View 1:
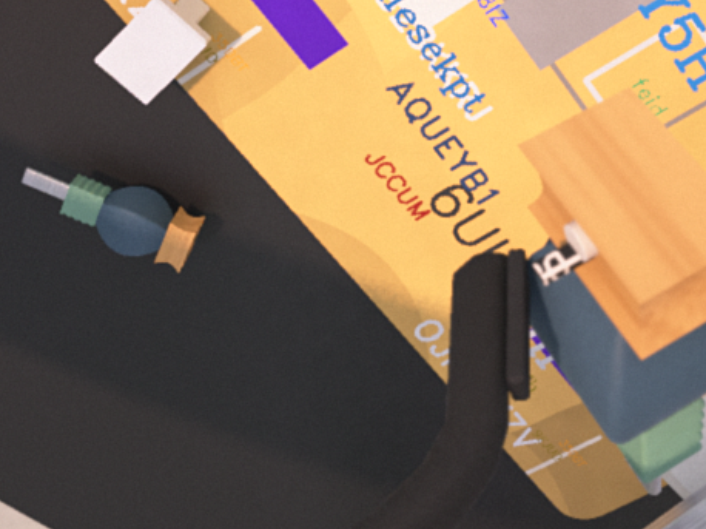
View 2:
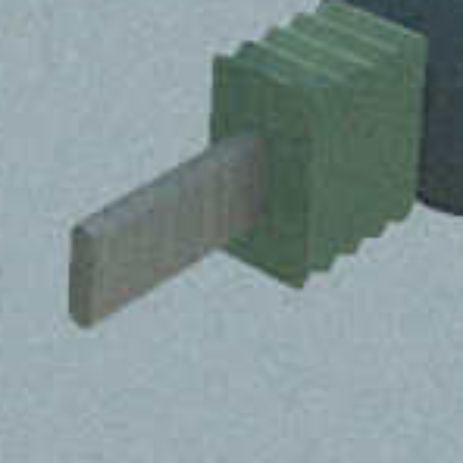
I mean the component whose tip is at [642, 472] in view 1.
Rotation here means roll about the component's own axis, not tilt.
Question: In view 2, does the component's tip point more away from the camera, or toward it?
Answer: toward
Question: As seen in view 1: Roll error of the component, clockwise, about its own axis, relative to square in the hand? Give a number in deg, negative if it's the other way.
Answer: -30.5
